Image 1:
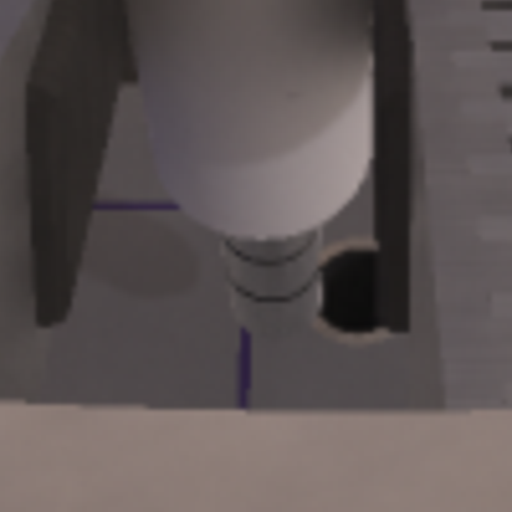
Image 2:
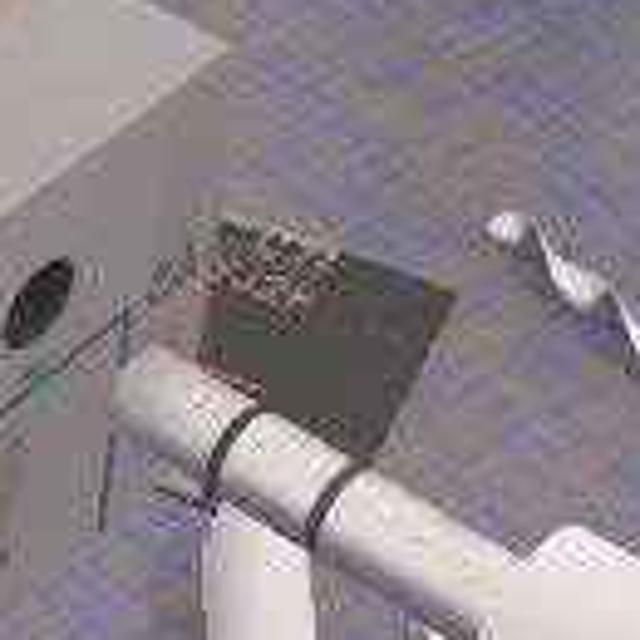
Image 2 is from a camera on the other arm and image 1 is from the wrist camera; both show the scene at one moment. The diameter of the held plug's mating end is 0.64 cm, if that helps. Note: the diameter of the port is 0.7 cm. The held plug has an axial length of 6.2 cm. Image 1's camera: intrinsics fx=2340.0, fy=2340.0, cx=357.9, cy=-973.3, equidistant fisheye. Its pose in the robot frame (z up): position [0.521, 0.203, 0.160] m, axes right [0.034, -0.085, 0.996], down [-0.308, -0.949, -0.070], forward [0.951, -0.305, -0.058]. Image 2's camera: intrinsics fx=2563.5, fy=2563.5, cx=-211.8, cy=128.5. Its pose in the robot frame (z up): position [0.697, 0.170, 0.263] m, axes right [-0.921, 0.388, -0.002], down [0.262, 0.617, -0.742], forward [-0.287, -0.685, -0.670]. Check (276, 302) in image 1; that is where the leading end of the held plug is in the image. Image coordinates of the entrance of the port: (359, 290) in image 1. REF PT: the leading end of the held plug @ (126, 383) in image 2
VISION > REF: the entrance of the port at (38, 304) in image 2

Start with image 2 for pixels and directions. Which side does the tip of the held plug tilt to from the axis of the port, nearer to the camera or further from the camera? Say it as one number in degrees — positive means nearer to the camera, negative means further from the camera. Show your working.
If it were straight, the held plug would be seen about 68° from end-on
It's seen about 63° from end-on
Its back end leans 68 - 63 = 5° nearer to the camera, so its tip points further from the camera
Answer: -5

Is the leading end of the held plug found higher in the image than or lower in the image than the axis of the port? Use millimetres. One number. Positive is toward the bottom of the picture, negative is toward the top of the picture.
1.0

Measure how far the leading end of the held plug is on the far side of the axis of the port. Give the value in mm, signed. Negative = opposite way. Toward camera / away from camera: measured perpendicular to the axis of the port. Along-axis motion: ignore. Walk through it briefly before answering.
Image 2: tip at (126, 383), port at (38, 304)
Image 1: tip at (276, 302), port at (359, 290)
Let g be the gap along the axis, d the offset away from image 2's camera, and s the offset downward in image 2
s ≈ 1.0 mm
In image 2 it looks 7.6 mm out along the axis: 0.91 g + 0.42 d = 7.6
In image 1 it looks -5.8 mm across the axis (right is positive): -0.92 d - 0.39 s = -5.8
Solving: g = 5.6 mm, d = 5.9 mm
Answer: 5.9

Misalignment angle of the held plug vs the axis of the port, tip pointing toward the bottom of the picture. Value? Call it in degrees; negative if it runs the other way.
3
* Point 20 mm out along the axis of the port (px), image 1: (331, 194)
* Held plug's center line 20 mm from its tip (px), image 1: (267, 201)
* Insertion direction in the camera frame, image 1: [0.09, 0.76, 0.64]
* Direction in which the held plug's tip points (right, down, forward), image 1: [0.00, 0.77, 0.64]
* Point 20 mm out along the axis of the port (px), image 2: (289, 473)
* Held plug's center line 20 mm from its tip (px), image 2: (382, 537)
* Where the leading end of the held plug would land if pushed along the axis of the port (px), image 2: (60, 338)
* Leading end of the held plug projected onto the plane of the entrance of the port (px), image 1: (286, 326)

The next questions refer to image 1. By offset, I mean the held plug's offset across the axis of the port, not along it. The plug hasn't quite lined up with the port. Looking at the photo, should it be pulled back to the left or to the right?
It should be pulled back to the right.

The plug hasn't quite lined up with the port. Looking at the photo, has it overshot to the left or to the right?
It has overshot to the left.
